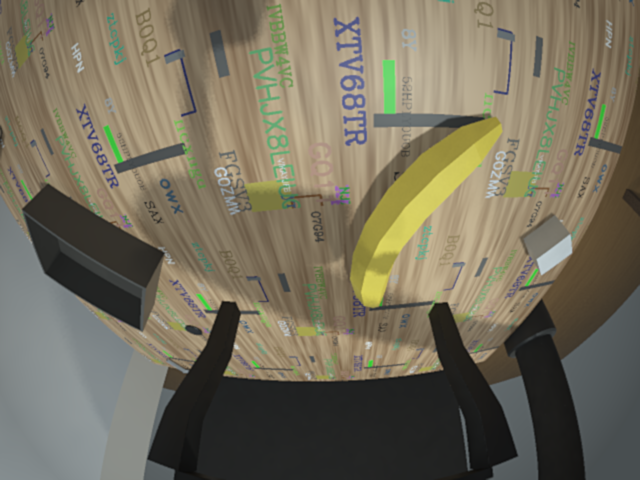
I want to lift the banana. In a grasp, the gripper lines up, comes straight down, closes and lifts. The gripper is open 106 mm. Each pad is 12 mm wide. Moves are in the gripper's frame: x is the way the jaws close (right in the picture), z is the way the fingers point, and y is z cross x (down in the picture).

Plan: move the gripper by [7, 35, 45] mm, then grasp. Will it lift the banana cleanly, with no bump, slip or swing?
Yes.

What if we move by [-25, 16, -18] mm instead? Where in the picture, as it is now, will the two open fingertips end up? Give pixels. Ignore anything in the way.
[200, 344] and [386, 353]

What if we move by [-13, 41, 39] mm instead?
[246, 293] and [386, 295]
